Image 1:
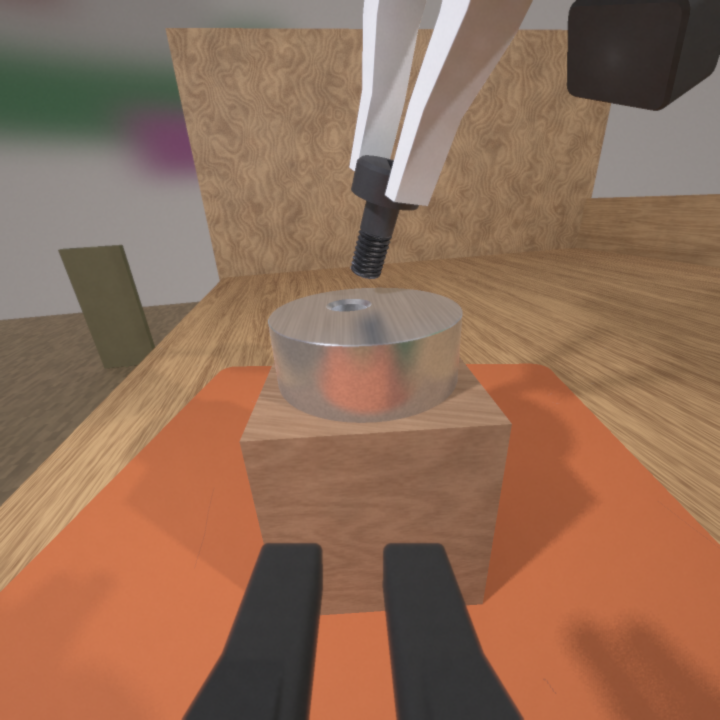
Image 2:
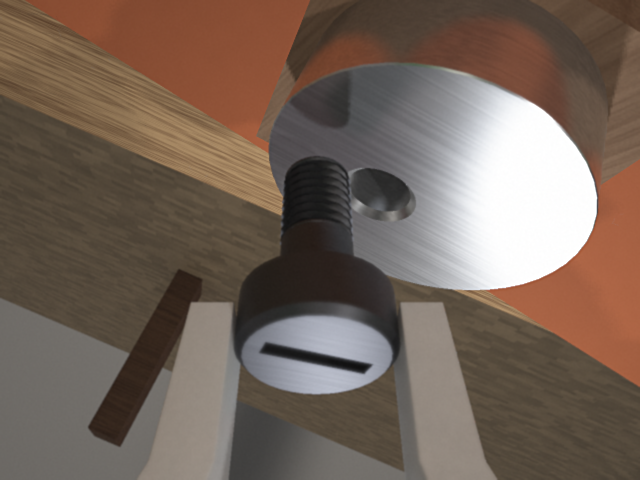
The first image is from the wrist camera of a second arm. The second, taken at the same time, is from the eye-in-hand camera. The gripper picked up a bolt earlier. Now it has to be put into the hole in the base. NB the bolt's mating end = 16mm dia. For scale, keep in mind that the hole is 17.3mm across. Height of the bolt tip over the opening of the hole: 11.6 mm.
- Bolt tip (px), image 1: [365, 271]
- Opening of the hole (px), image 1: [348, 304]
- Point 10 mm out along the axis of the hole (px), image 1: [347, 283]
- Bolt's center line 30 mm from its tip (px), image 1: [381, 210]
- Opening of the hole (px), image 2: [376, 196]
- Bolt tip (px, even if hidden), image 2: [316, 180]
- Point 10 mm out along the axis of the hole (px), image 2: [365, 224]
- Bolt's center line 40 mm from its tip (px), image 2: [316, 320]
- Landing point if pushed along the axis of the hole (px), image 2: [332, 146]
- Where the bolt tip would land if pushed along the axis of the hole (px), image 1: [366, 294]
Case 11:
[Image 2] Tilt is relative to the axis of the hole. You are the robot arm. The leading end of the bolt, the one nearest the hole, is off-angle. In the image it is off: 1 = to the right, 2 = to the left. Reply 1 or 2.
2
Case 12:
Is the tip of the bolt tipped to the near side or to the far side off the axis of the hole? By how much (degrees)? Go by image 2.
Far side, 13°
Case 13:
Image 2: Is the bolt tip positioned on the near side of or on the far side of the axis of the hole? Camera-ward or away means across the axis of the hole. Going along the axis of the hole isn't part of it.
Near side
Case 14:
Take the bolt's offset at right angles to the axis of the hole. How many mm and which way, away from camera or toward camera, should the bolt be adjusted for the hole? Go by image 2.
11.8 mm away from the camera.
